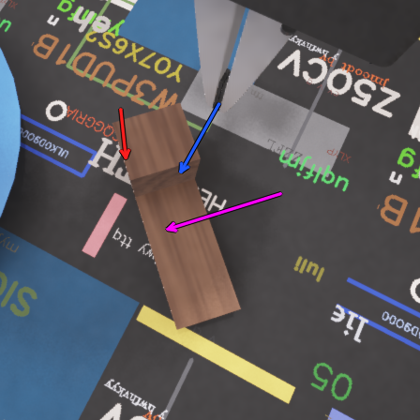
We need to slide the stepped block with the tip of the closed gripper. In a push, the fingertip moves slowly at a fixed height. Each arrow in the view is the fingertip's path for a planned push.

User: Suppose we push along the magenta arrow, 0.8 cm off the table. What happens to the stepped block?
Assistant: It slides, and turns clockwise by about 30° (seen from above).
